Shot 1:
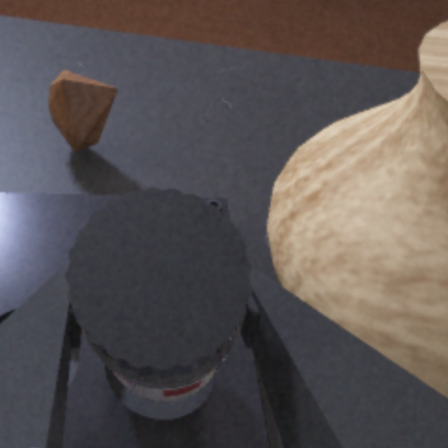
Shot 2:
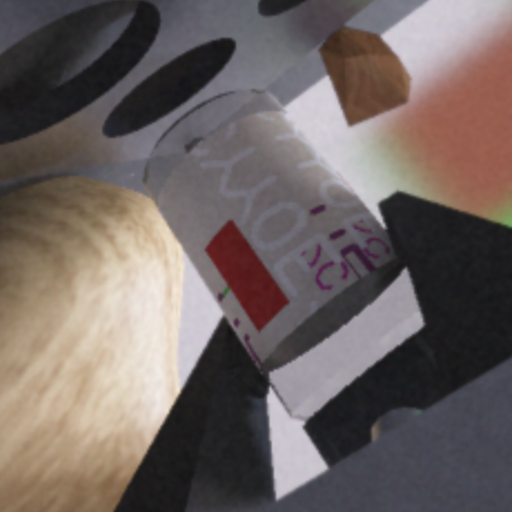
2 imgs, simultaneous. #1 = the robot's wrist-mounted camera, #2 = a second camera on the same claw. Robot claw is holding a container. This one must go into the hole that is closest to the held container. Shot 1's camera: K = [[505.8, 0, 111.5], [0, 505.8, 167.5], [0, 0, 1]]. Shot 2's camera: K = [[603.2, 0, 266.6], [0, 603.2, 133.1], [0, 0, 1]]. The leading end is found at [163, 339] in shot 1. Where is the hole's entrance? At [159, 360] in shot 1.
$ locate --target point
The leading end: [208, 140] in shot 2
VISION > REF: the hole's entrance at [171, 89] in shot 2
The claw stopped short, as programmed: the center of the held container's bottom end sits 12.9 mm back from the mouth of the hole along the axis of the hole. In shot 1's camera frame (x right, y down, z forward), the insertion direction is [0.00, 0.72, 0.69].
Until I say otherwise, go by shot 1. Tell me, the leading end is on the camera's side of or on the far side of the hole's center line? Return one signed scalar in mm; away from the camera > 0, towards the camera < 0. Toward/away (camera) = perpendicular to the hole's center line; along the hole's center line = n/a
-0.1
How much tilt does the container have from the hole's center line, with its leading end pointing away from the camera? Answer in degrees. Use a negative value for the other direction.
+19
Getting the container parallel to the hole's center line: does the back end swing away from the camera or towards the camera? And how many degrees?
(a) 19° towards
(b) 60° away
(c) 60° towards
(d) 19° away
d
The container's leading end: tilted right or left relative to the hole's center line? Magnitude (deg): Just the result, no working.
2° right
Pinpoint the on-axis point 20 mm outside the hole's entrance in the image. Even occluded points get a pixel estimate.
[164, 325]
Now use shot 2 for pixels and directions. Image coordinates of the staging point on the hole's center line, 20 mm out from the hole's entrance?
[230, 169]
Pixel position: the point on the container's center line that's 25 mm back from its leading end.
[280, 239]
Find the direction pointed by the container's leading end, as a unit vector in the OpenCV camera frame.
[-0.56, -0.70, 0.43]
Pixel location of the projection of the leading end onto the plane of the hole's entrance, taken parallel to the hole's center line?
[171, 89]
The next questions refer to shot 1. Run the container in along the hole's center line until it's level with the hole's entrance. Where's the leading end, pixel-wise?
[159, 361]
